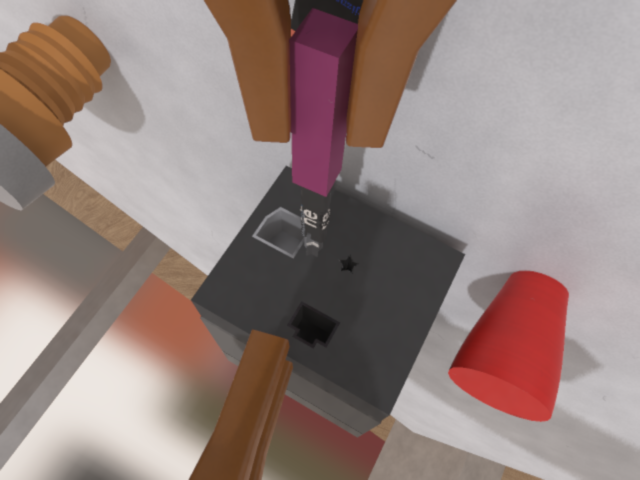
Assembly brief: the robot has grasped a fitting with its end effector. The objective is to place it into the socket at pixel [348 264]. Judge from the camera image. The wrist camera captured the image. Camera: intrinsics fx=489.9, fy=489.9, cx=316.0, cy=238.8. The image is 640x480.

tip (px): [313, 249]
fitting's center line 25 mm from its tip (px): [315, 210]
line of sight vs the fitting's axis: 25.8°
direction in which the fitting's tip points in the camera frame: [-0.03, 0.45, 0.89]
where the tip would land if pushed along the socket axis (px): [312, 257]

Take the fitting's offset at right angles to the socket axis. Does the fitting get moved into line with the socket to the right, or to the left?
right

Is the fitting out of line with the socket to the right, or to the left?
left

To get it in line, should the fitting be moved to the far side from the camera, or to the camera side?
To the camera side, 1 mm.

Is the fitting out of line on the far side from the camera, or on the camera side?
On the far side from the camera, 1 mm.

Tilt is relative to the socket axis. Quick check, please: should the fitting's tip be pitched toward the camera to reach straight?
No

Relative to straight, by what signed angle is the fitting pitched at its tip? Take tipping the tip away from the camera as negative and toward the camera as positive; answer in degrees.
+1.8°
